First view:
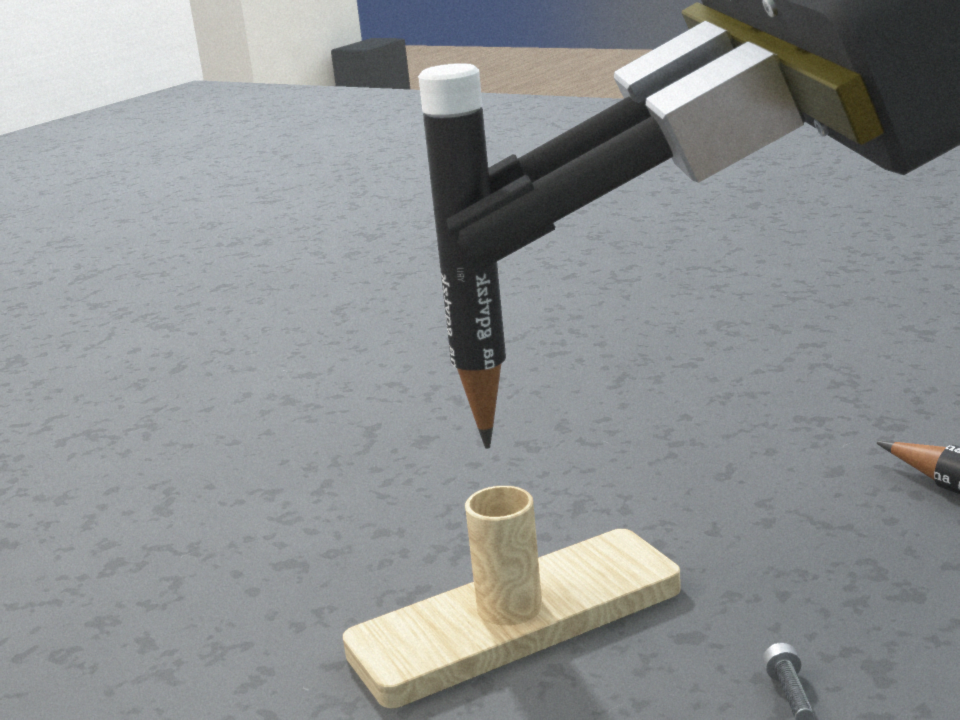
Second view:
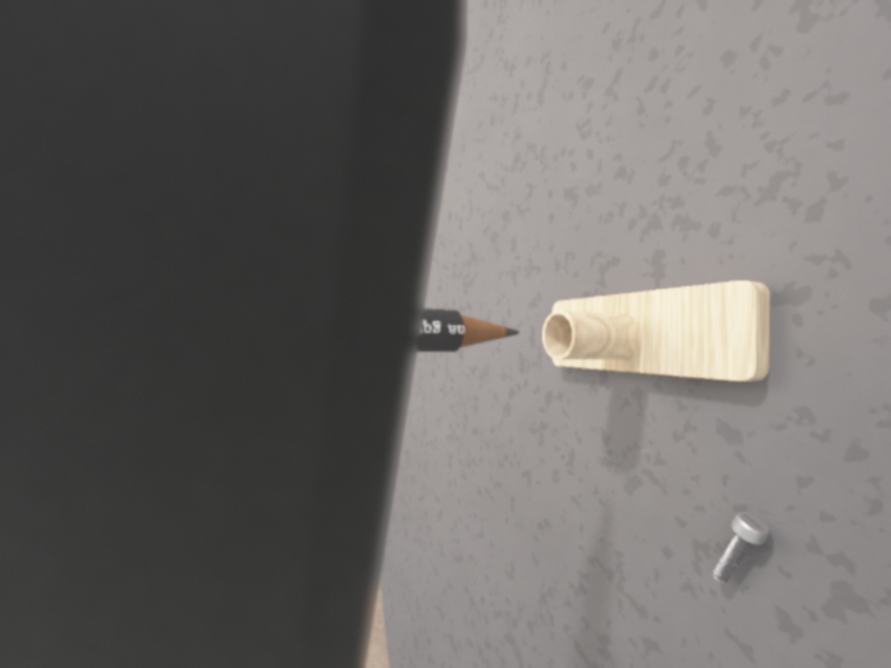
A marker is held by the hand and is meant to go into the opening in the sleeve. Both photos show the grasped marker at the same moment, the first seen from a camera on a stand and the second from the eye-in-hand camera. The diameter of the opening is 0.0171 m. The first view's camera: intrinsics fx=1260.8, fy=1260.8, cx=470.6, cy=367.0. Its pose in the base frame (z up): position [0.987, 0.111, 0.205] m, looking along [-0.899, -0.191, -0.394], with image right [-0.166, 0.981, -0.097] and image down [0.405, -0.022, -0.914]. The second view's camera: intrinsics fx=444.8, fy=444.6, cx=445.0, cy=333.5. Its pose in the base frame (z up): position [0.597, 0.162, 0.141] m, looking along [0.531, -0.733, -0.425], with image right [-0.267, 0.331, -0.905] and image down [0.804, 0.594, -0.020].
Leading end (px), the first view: (487, 447)
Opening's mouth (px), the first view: (499, 501)
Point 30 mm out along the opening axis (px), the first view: (489, 406)
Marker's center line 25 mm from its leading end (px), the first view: (479, 365)
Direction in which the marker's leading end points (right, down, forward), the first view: [0.10, 0.91, 0.40]
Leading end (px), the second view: (517, 332)
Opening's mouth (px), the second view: (557, 335)
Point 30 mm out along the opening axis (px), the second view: (491, 333)
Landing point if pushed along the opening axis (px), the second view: (555, 333)
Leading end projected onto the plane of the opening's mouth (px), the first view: (493, 502)
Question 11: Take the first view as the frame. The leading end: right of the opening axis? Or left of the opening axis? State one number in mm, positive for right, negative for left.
-1.7
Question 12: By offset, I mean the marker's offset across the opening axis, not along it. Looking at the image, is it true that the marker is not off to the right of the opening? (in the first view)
Yes
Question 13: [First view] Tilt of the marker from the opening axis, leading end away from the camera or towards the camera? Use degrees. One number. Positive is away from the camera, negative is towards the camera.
+0.1
